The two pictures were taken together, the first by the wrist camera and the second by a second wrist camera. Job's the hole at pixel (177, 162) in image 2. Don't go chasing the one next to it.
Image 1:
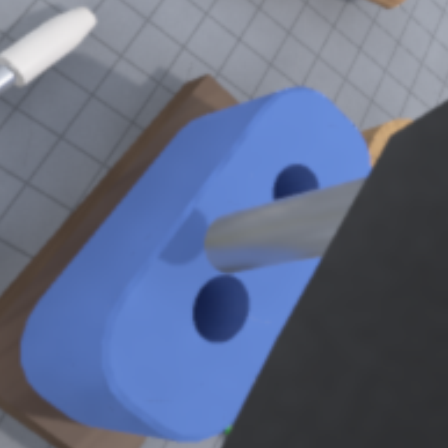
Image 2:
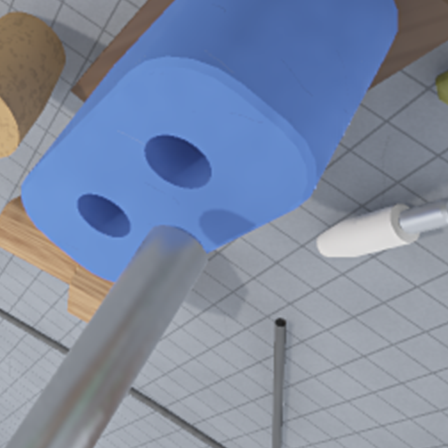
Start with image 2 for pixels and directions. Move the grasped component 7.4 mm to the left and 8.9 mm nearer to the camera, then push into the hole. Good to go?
Not yet. Tilt the grasped component's back end 3.5° nearer to the camera, pivoting on its leading end. Then make that move, and guide it straight in.
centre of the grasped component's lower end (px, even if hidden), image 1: (227, 243)
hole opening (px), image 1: (221, 308)
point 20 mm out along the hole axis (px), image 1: (282, 306)
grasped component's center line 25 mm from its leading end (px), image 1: (311, 224)
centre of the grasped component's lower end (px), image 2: (180, 242)
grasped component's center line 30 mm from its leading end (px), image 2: (86, 388)
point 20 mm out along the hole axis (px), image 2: (118, 250)
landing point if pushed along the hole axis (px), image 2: (198, 213)
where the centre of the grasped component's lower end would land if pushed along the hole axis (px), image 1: (208, 246)
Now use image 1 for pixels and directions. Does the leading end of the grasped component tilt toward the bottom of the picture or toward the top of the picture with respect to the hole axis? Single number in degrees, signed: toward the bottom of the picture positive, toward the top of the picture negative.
2.9
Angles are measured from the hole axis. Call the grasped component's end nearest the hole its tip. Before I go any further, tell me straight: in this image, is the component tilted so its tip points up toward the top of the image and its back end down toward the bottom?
No
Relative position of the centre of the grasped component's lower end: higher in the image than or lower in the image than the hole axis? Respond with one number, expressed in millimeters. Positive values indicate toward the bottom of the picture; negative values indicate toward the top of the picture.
-11.0
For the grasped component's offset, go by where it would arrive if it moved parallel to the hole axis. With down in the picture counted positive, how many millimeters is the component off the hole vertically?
-11.0 mm
